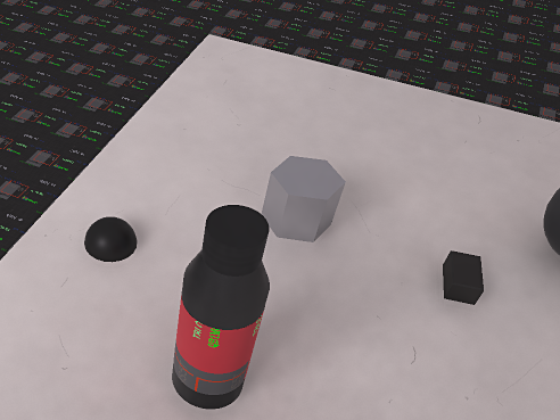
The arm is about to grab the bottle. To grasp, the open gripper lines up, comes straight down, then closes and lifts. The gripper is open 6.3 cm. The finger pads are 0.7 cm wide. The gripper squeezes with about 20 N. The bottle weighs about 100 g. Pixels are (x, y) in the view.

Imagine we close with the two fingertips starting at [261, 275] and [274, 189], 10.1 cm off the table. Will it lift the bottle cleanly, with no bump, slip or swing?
No
